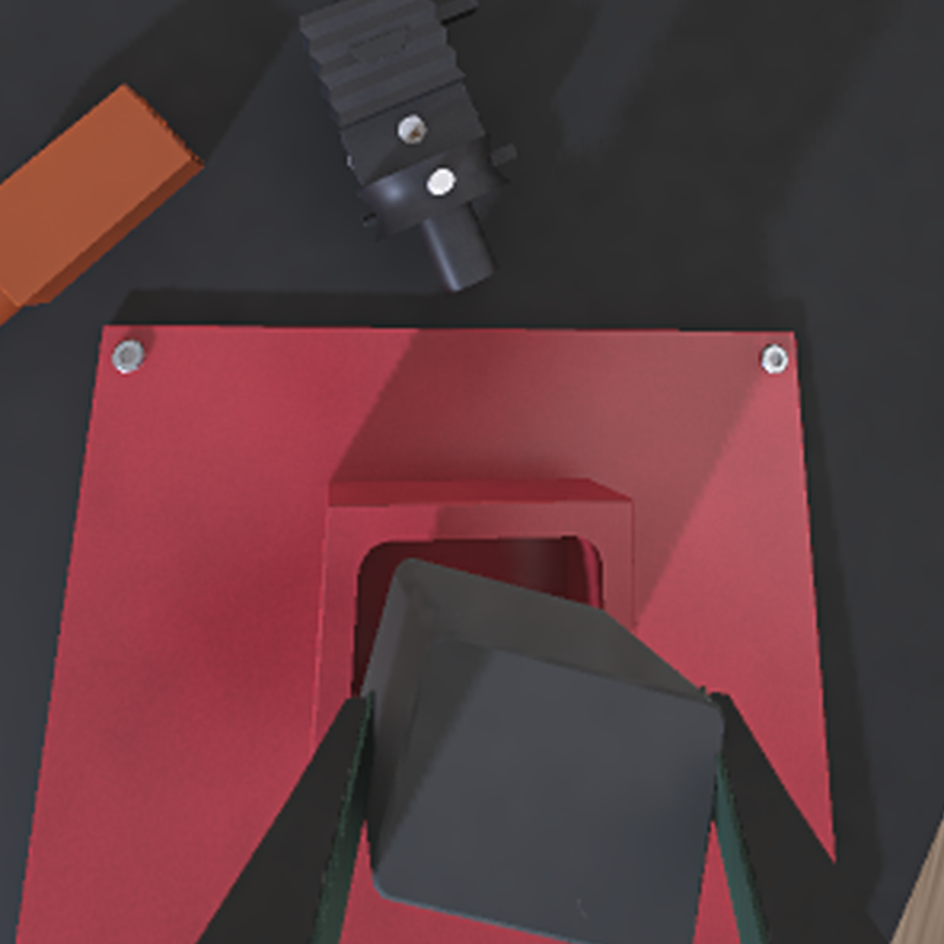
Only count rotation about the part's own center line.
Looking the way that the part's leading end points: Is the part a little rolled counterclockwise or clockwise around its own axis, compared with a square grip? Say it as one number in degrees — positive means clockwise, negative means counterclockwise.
+15
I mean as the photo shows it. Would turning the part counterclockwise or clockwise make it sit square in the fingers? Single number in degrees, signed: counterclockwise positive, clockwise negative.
+15
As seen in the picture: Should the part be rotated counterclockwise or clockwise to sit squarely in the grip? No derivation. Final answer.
counterclockwise
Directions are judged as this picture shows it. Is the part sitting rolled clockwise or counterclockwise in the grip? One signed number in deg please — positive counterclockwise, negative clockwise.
-15
